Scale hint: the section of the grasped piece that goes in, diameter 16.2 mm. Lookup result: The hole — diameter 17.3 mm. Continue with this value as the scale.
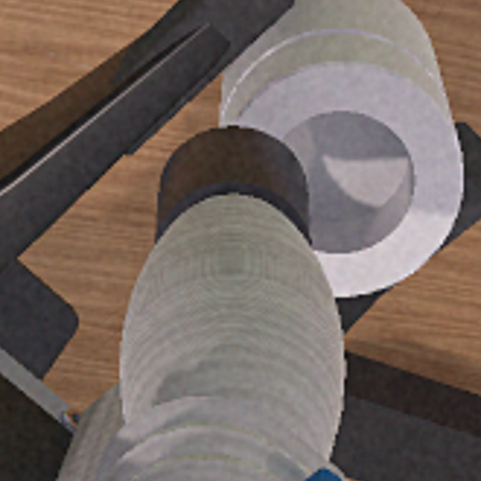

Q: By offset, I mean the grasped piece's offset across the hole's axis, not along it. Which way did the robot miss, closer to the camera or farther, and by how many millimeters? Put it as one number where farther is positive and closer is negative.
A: -3.8 mm
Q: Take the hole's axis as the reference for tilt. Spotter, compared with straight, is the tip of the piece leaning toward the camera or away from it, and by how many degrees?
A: Toward the camera, 8°
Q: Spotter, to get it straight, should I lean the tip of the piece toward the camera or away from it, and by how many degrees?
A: Away from the camera, 8°
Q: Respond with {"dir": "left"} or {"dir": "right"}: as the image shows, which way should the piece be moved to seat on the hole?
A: {"dir": "right"}
